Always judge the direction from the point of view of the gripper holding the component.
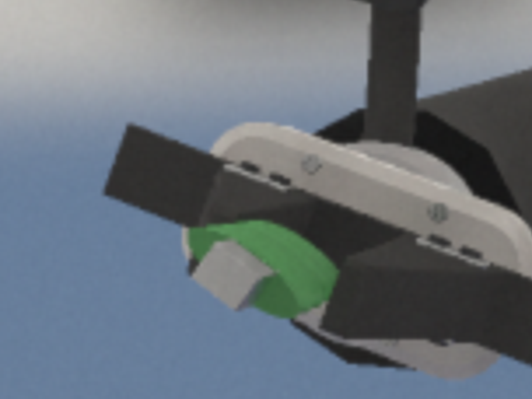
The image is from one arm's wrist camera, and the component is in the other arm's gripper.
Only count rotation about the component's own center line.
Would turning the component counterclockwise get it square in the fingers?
No

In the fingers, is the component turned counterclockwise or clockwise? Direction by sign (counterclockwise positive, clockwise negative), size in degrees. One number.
+15
